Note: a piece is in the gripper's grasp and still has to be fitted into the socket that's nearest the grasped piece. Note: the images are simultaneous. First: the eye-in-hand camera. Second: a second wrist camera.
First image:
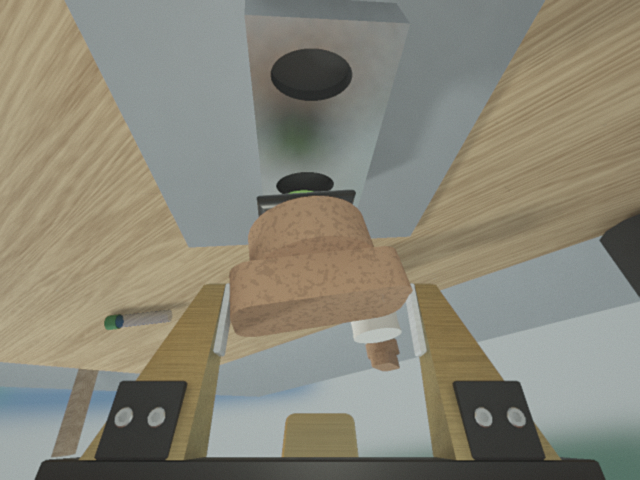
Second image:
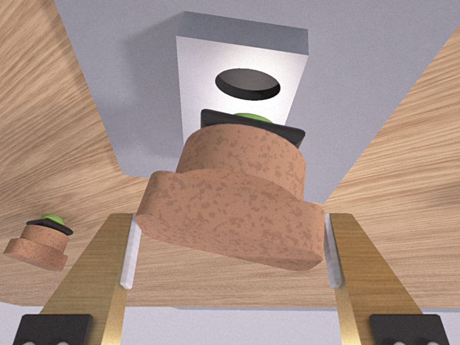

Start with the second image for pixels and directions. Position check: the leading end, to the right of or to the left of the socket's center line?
right
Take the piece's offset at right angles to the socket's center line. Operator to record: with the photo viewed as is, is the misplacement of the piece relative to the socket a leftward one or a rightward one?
Rightward
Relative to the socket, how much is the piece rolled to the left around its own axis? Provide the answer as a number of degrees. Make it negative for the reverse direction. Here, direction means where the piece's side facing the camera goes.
-1.0
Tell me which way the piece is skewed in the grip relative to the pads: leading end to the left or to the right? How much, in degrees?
11.2 degrees right
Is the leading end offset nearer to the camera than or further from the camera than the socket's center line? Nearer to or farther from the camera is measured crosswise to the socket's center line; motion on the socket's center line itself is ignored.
further
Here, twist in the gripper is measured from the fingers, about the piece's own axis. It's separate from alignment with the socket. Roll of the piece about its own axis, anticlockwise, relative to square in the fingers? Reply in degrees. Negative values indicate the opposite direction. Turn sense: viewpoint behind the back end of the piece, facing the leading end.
-5.5
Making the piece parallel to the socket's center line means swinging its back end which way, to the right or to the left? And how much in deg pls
4.4 degrees right
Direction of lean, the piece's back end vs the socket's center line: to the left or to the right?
left
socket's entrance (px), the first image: (305, 185)
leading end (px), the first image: (300, 200)
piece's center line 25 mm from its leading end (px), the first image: (310, 248)
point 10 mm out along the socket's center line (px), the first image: (307, 201)
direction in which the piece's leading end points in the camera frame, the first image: [-0.19, -0.79, 0.58]
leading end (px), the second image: (251, 122)
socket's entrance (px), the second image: (247, 85)
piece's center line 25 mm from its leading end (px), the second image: (240, 176)
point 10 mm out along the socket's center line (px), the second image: (245, 102)
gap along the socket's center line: 15 mm
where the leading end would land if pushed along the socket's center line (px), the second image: (254, 97)
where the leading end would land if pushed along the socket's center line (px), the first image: (297, 176)
